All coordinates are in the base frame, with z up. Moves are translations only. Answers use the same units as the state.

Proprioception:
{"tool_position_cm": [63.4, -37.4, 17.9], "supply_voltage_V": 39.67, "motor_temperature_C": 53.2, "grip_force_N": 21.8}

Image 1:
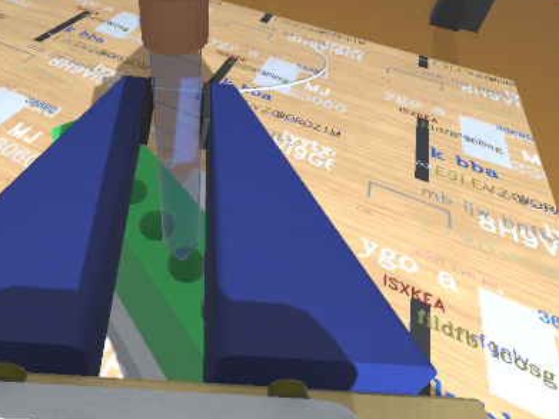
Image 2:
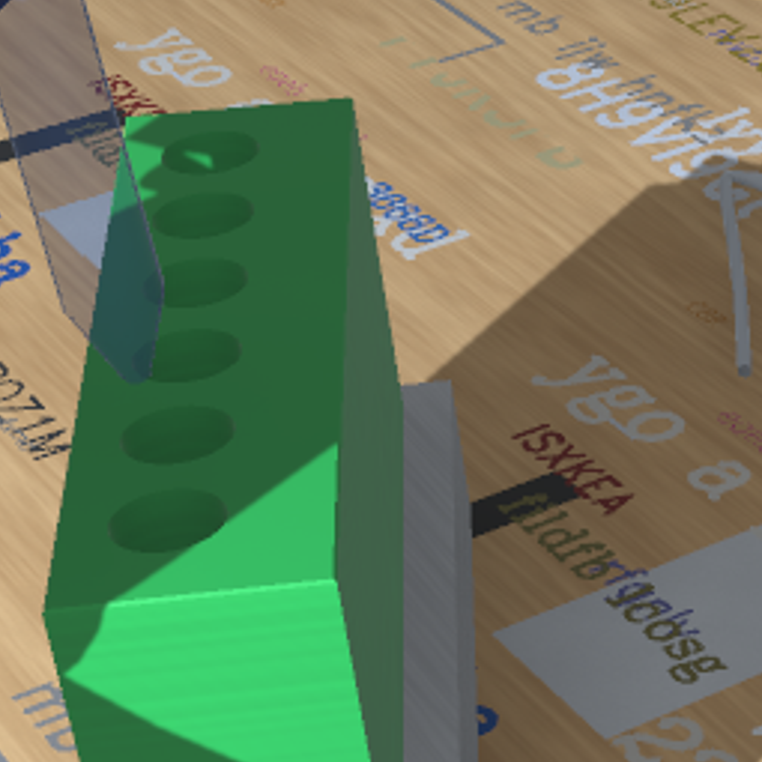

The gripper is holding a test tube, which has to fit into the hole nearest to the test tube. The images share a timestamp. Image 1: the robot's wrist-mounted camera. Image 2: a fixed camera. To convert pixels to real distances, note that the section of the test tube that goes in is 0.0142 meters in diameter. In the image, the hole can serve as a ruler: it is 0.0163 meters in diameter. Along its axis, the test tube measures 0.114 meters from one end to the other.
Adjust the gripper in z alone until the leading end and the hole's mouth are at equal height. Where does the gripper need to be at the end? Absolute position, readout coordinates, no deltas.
[63.4, -37.4, 16.9]

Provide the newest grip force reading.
21.8 N
